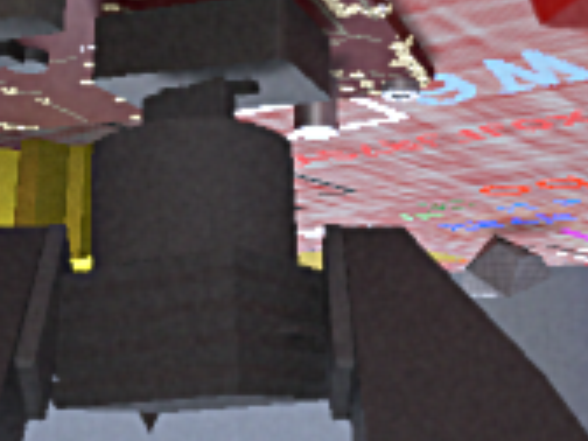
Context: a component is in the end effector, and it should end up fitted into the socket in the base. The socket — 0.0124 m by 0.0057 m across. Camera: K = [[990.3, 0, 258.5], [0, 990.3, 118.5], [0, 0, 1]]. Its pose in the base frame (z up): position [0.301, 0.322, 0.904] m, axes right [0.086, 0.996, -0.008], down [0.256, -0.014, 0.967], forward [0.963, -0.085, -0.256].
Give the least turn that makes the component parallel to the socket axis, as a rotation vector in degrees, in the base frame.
[3, 4, 0]
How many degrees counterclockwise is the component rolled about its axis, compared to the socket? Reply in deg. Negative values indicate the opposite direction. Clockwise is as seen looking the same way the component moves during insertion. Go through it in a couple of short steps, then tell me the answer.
Across its tip, its midline runs from (155, 102) to (230, 82)
Matched to the socket, that would run from (150, 99) to (234, 84)
So it's rolled about 10° counterclockwise
Final answer: 10
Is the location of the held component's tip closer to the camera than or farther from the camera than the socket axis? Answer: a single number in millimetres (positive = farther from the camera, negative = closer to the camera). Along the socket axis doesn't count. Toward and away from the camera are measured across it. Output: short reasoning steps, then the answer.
Tip at (192, 92), socket at (214, 90)
Gap along the axis ≈ 1.9 mm
Pushed straight in, it lands at (192, 76)
Its miss has a component of 13.9 px closer to the camera
Scale that way ≈ 2.44 px/mm
Offset = 13.9 / 2.44 = 5.7 mm
Final answer: -5.7
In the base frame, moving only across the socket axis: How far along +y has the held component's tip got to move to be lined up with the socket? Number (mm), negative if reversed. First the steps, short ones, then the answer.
Move right ≈ 2.6 mm, along [0.15, 0.99, 0.00]
Move farther from the camera ≈ 5.7 mm, along [0.99, -0.15, 0.00]
y: 2.6 × 0.99 + 5.7 × -0.15 = 1.7 mm
Final answer: 1.7
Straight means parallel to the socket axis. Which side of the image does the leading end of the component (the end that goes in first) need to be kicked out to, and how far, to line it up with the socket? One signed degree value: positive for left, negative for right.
-3°
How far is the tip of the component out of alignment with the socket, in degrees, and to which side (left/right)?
3 degrees, left
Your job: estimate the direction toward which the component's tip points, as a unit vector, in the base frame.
[0.07, -0.05, -1.00]
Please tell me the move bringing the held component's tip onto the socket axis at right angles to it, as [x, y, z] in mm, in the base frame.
[6.0, 1.7, 0.0]
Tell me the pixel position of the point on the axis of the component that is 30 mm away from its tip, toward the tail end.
(197, 359)
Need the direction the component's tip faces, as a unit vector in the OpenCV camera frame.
[-0.04, -0.94, 0.33]
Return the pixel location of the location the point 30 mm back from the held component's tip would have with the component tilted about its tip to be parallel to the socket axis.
(185, 360)
